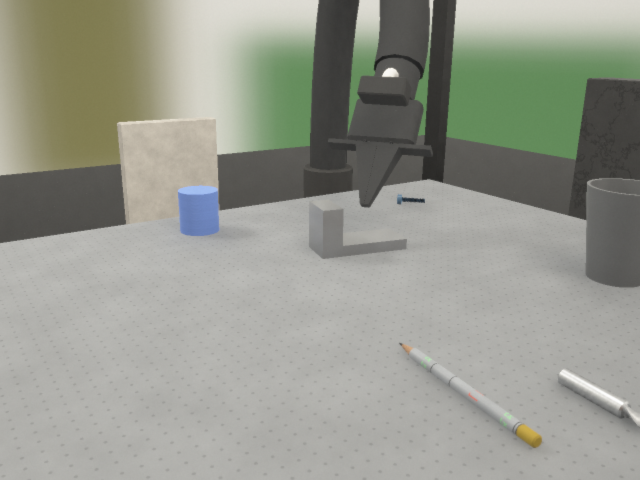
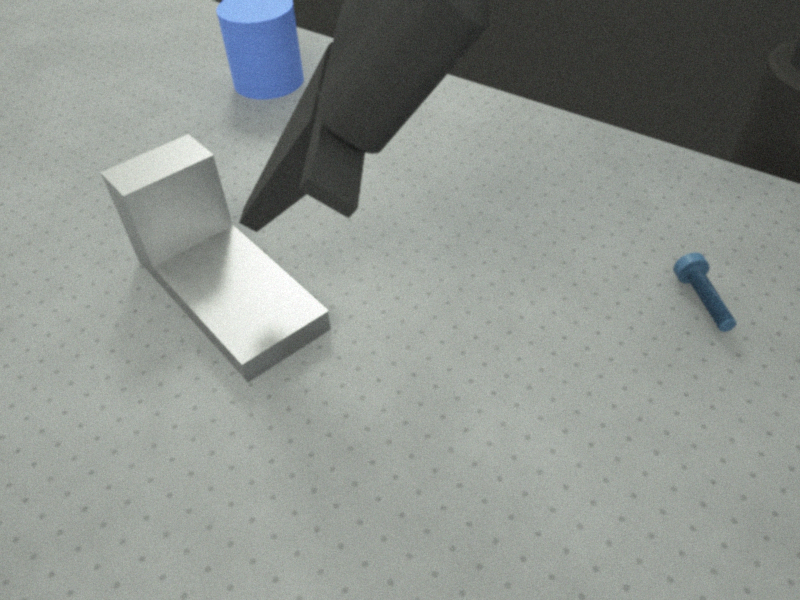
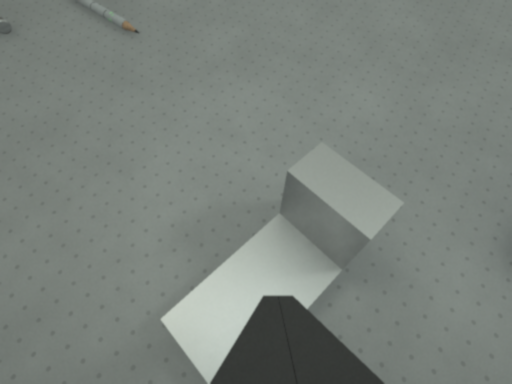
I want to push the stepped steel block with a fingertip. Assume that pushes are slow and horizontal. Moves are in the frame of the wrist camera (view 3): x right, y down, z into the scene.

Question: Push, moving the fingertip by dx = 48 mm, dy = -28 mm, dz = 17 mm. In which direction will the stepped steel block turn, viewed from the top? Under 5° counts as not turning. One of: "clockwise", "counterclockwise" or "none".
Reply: counterclockwise
